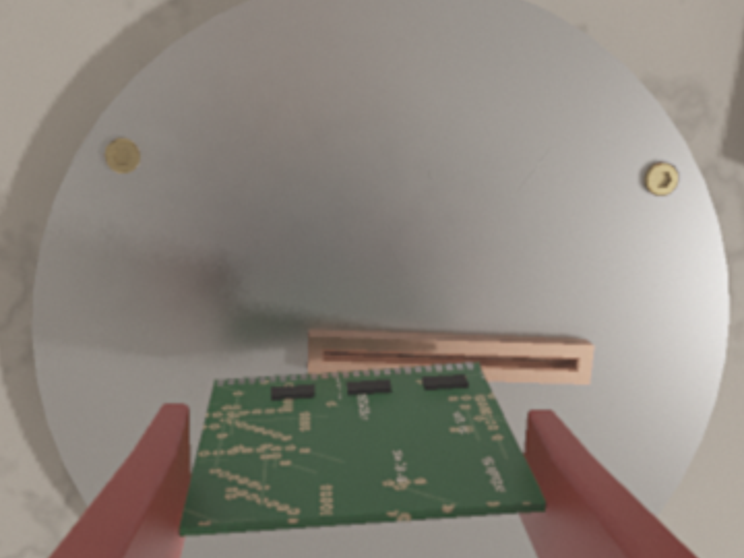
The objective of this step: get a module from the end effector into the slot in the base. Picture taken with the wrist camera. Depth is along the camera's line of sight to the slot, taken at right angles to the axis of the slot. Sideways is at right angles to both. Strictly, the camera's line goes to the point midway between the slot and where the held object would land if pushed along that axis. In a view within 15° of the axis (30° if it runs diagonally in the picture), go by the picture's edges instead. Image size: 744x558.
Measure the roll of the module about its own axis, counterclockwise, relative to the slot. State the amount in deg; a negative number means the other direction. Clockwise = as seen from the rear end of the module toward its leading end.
+6
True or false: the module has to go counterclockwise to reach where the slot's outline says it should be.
False.
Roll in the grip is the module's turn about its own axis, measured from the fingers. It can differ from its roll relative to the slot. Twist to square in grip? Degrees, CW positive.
+5°
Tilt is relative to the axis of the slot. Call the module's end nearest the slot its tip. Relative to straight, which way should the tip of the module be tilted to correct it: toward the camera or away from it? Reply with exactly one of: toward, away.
away
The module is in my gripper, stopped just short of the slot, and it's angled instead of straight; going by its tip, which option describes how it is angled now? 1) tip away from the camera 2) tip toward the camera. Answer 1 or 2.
2
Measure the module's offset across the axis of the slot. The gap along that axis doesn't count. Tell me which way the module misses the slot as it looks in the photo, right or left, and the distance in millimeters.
Left, 20.3 millimeters
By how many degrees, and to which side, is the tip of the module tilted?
2° to the right
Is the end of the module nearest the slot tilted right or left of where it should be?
right
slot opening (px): (451, 360)
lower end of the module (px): (346, 374)
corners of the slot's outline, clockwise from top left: (324, 351), (577, 359), (576, 369), (324, 361)
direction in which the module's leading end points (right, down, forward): [-0.04, -0.36, 0.93]
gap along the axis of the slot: 8.7 mm
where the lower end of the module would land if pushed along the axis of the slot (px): (344, 363)
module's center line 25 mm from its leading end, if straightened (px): (354, 411)
